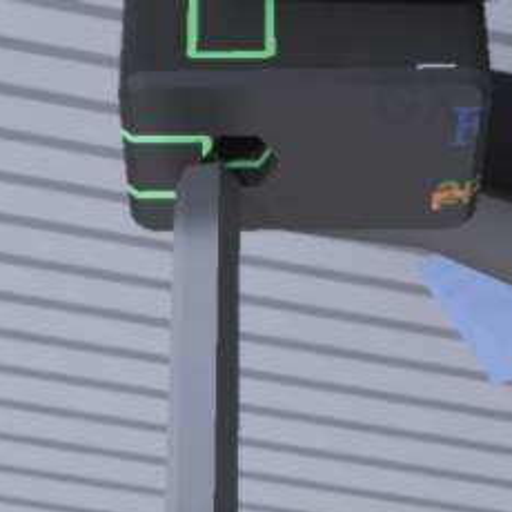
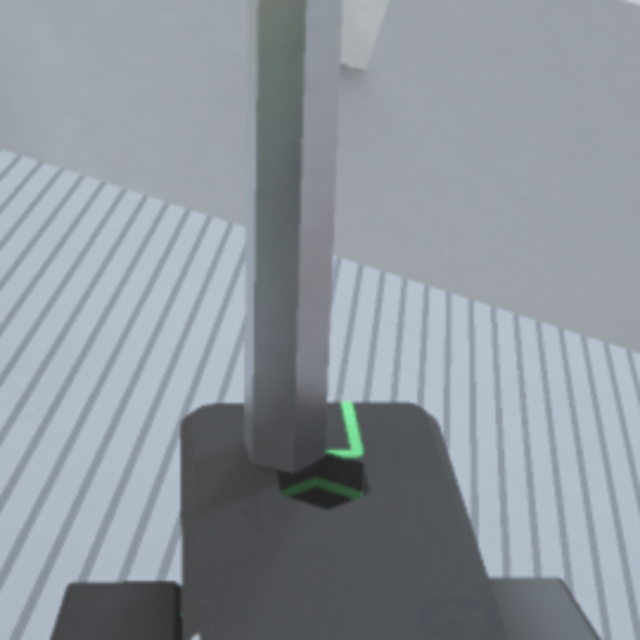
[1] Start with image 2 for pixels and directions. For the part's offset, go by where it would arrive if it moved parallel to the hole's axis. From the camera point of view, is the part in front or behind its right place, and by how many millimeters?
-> Behind, 2 mm
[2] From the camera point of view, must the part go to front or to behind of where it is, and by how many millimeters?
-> To front, 2 mm
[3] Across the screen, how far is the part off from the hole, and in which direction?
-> 2 mm to the left
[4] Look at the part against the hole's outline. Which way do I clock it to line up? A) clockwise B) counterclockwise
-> A
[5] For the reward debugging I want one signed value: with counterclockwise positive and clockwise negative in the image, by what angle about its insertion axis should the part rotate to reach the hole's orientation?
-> -7.9°
